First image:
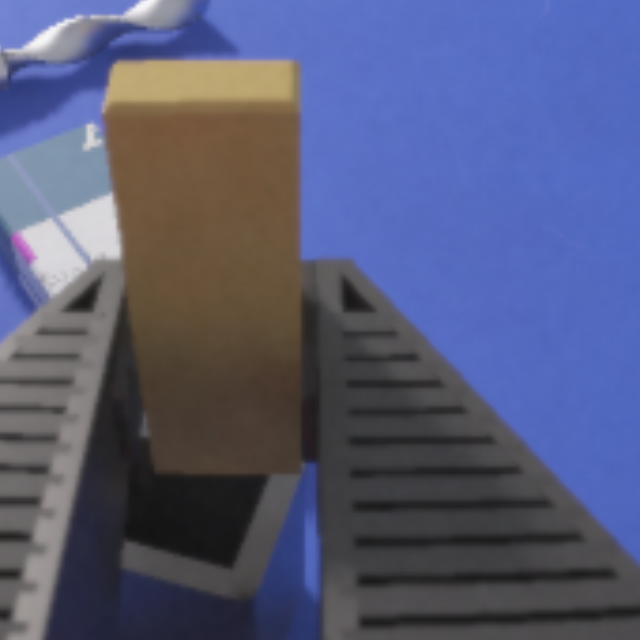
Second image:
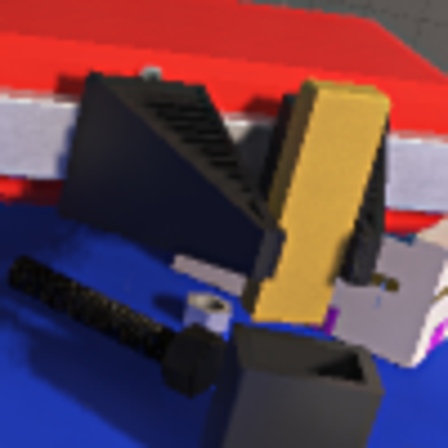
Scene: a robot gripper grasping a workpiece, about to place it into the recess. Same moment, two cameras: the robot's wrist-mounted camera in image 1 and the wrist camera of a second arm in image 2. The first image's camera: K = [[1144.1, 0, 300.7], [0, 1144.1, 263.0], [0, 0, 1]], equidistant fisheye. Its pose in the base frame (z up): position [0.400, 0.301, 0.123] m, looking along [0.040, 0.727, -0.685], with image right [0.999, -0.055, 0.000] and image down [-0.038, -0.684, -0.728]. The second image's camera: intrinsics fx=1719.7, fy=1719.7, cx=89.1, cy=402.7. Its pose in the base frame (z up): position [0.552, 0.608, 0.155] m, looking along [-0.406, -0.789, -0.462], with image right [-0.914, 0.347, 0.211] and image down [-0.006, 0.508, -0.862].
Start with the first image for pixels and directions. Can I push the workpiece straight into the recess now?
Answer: Not yet. Twist the workpiece 17° clockwise, as seen from its back end. Move the workpiece 7.6 mm left. Then push it straight in.
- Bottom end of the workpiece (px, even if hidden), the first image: (229, 451)
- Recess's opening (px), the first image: (158, 493)
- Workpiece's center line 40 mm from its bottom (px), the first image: (205, 115)
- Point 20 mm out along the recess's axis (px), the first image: (138, 365)
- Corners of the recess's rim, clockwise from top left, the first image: (93, 423), (272, 468), (232, 570), (43, 516)
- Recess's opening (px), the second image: (307, 357)
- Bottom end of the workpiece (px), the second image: (279, 316)
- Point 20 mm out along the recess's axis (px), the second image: (337, 258)
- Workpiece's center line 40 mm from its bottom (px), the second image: (342, 105)
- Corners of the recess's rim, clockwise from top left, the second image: (248, 331), (356, 351), (367, 384), (256, 363)
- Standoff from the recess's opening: 7.8 mm
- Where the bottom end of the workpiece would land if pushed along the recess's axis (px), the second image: (268, 354)
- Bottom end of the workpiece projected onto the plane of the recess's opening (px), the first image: (233, 496)
